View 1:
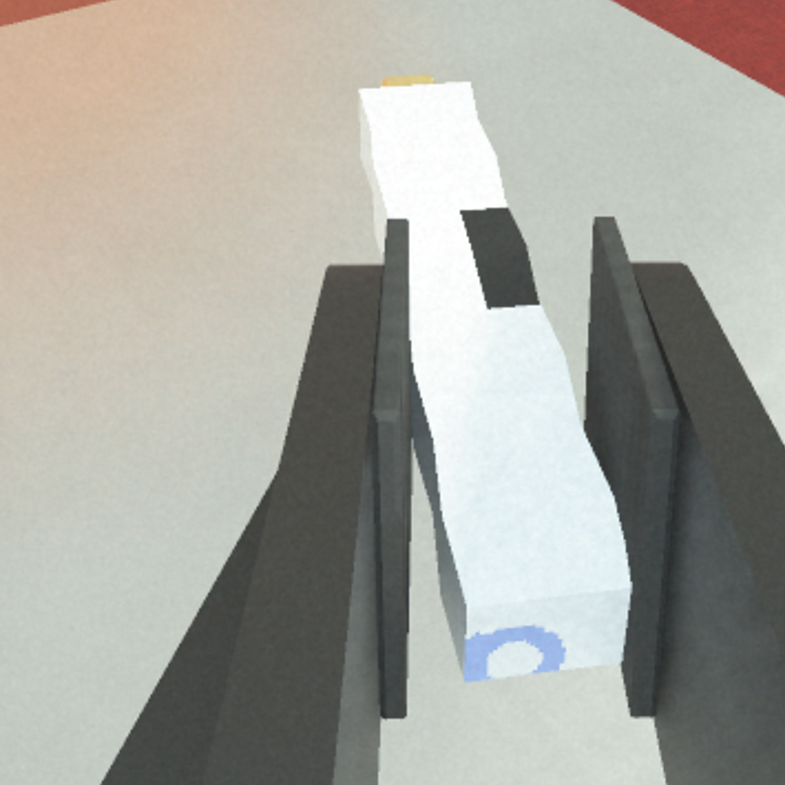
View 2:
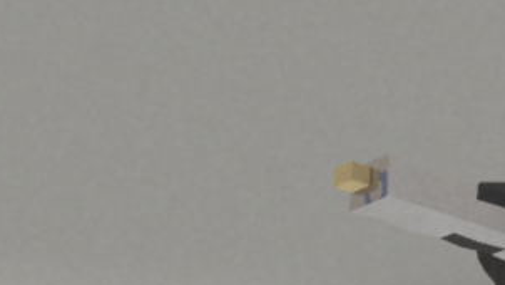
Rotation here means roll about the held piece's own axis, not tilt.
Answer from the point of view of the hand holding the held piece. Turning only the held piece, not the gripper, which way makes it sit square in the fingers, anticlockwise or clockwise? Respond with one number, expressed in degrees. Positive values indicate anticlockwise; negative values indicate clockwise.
1
